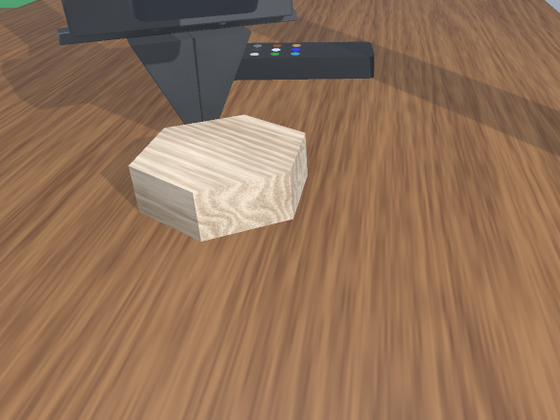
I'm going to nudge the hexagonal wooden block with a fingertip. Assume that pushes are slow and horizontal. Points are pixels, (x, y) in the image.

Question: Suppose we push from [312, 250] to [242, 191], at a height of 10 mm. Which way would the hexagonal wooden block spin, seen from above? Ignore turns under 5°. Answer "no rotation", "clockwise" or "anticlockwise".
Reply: no rotation
